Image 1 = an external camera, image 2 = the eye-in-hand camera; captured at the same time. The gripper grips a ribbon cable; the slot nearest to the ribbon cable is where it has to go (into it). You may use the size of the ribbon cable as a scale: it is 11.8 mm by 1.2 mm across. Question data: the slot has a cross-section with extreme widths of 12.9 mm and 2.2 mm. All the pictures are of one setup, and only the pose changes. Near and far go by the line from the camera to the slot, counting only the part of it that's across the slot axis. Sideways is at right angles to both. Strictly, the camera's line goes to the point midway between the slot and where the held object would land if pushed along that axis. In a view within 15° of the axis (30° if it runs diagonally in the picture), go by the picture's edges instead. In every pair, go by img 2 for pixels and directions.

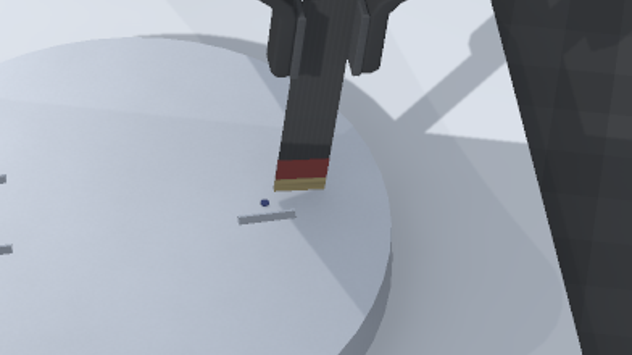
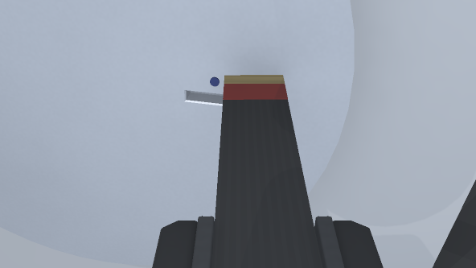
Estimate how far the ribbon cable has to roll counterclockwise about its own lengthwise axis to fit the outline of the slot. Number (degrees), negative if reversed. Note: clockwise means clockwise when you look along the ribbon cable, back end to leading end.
-3
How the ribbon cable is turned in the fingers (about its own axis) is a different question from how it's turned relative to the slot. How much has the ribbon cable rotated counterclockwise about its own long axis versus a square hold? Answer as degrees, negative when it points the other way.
0
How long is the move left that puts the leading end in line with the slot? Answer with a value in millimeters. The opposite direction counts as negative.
+6.0
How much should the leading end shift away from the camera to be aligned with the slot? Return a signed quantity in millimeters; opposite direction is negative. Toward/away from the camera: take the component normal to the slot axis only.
+8.6
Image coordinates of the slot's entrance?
(214, 99)
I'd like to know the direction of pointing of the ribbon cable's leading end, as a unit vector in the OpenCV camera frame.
[-0.01, -0.58, 0.81]

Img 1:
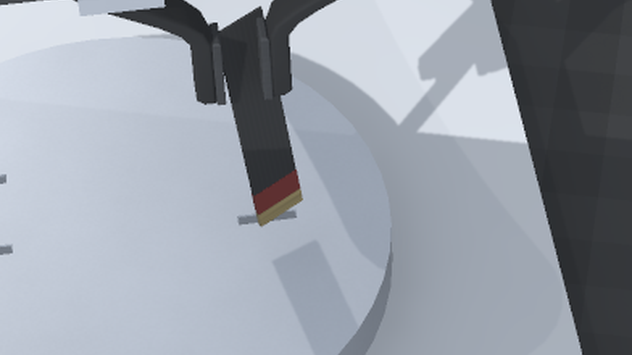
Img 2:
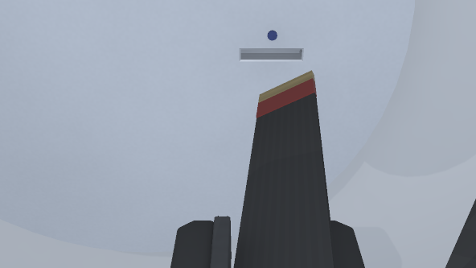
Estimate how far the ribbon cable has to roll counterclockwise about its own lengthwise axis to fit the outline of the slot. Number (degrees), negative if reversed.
-29
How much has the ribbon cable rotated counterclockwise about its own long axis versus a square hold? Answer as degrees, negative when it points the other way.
+29
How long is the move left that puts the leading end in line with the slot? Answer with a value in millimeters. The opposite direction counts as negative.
+2.0
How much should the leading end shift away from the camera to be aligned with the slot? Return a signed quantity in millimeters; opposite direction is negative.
-4.7
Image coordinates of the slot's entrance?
(271, 54)
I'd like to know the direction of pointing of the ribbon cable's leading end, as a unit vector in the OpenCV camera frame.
[0.10, -0.55, 0.83]

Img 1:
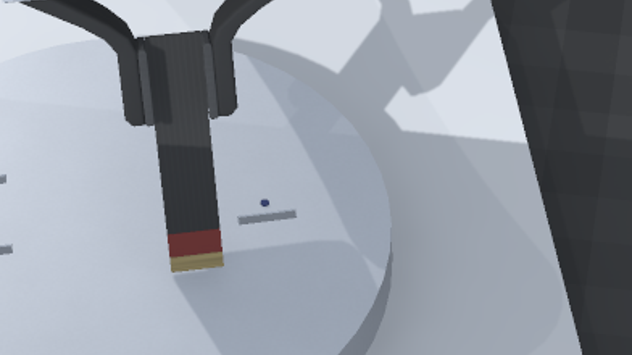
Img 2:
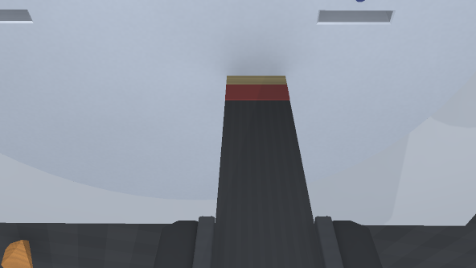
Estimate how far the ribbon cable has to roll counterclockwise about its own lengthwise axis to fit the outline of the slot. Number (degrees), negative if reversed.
0
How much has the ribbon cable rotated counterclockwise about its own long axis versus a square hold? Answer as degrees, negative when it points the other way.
0
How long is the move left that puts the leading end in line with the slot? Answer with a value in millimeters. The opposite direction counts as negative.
-19.8
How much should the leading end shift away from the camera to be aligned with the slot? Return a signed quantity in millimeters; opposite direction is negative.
-9.4
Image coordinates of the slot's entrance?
(355, 17)
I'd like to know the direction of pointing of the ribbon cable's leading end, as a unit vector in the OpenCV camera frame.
[0.00, -0.58, 0.81]

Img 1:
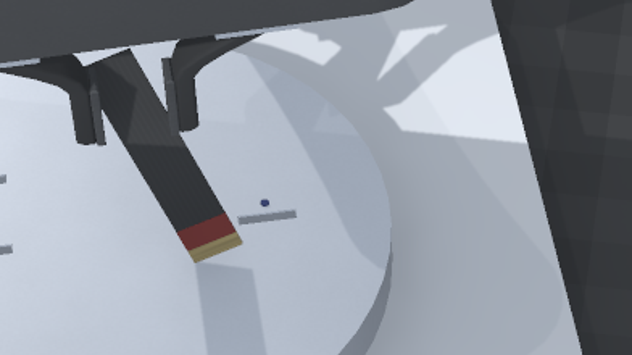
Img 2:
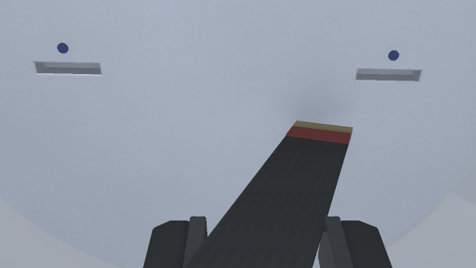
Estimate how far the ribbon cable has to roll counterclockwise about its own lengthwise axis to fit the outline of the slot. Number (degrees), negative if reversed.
-1
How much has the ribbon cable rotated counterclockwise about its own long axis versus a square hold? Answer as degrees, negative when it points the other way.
-2
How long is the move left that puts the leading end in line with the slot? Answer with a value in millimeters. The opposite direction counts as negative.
-16.2
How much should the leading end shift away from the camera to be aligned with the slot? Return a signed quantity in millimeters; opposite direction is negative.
-1.4
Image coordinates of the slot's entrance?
(388, 75)
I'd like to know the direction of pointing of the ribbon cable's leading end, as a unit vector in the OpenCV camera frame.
[0.32, -0.34, 0.88]

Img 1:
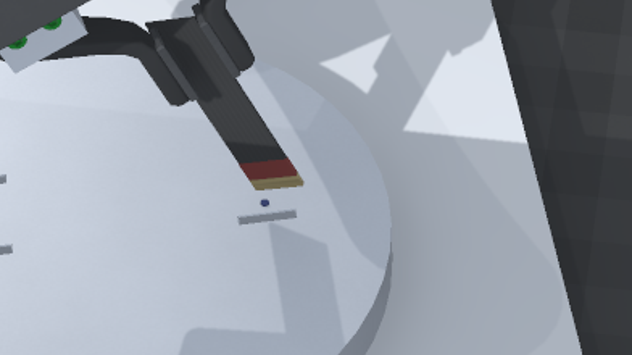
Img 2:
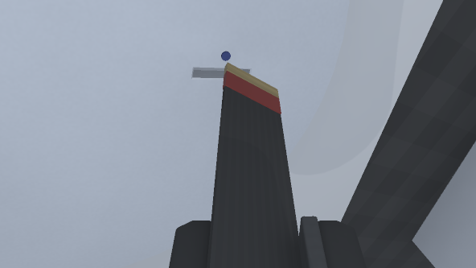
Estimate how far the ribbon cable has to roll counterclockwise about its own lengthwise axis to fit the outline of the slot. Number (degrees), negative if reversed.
+19
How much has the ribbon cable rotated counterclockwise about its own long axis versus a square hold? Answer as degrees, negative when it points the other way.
-30
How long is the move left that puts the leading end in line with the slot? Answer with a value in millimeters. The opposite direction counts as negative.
+4.4
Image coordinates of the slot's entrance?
(222, 74)
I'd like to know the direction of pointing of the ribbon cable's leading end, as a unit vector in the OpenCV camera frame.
[0.00, -0.58, 0.81]
